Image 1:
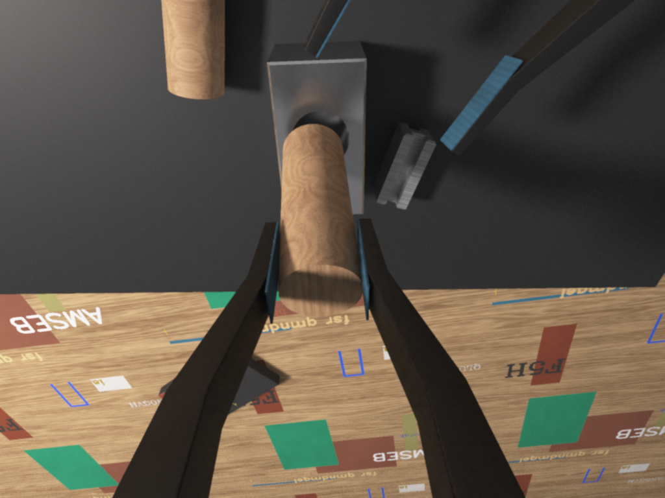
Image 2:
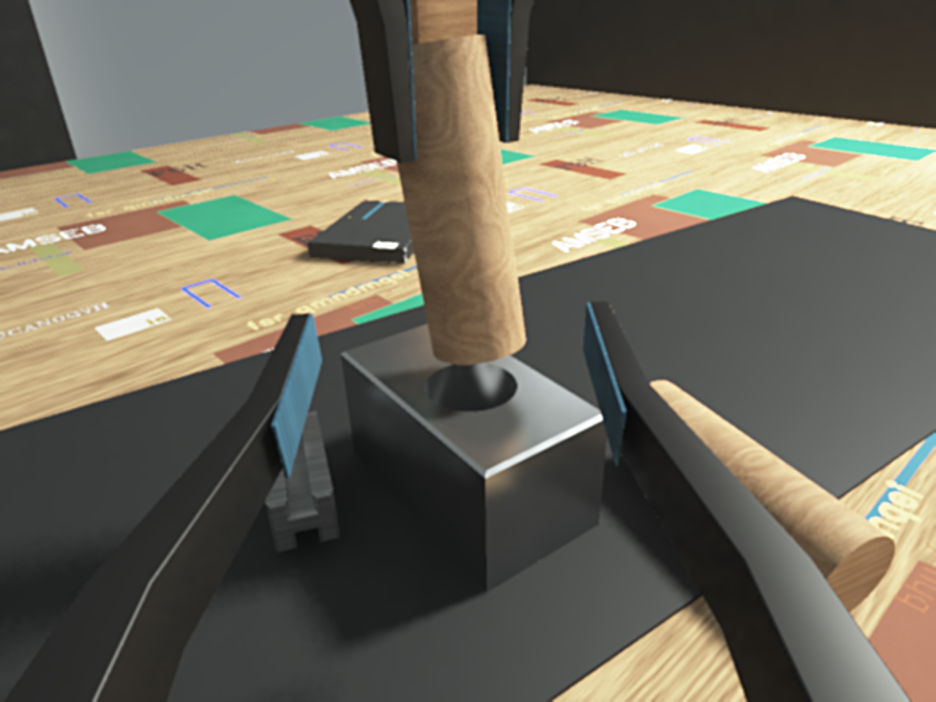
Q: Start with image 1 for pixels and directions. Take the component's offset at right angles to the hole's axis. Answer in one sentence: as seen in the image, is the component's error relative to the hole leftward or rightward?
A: Its error is leftward.
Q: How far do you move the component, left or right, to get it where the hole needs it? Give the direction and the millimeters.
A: 3.4 mm right
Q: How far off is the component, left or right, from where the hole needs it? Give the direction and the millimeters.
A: 3.4 mm left
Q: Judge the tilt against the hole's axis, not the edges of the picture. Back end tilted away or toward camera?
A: away
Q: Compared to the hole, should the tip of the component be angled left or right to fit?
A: Right.
